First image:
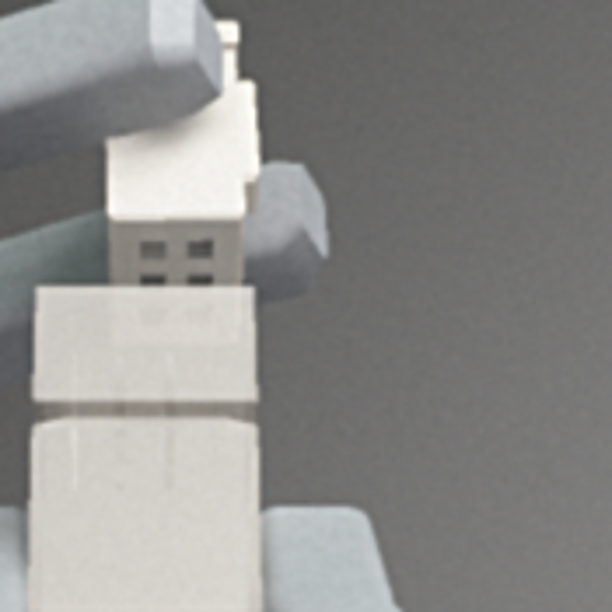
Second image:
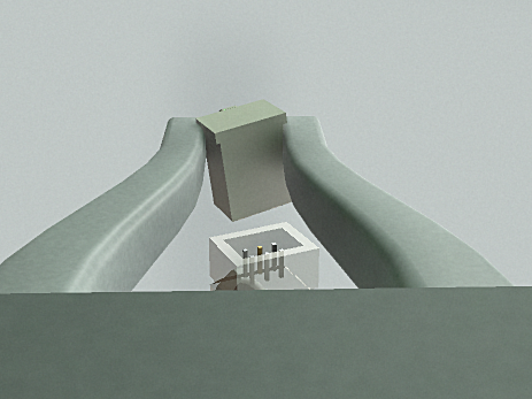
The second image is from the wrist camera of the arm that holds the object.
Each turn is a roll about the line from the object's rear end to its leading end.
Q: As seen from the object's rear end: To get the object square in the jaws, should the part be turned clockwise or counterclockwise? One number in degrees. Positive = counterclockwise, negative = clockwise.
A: -24.4

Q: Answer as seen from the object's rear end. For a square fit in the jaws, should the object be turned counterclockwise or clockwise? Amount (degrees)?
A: clockwise, 24.4°
